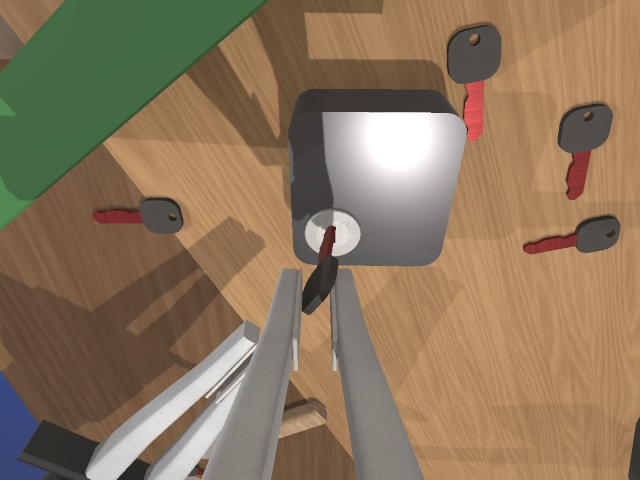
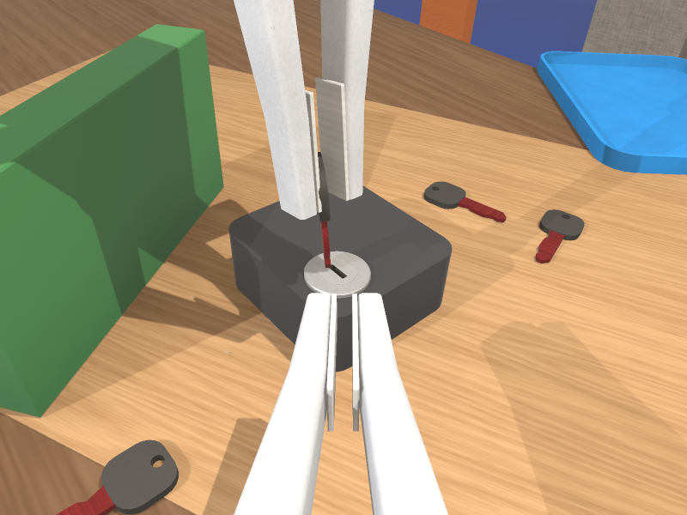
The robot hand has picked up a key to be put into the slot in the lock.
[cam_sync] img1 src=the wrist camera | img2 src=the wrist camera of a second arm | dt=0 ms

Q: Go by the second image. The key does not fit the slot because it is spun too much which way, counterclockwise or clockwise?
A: clockwise

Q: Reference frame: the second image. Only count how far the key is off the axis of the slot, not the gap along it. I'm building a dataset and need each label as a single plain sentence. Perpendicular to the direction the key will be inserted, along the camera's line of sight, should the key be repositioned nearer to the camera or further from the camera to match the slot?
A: It should be repositioned nearer to the camera.

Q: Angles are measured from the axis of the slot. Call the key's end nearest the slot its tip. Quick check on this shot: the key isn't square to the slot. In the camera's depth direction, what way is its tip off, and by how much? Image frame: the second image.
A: Away from the camera, 4°

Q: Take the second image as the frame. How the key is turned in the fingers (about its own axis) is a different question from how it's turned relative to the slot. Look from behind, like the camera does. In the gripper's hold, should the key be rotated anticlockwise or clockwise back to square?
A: It should be rotated anticlockwise by 32 degrees.

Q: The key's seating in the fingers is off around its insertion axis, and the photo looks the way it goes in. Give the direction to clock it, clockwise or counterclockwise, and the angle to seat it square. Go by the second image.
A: counterclockwise, 32°

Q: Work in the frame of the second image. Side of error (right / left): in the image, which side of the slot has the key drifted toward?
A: Left

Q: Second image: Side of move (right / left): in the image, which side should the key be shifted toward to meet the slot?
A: Right

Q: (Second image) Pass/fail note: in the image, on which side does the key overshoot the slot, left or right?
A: Left

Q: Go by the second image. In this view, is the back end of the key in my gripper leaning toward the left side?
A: Yes
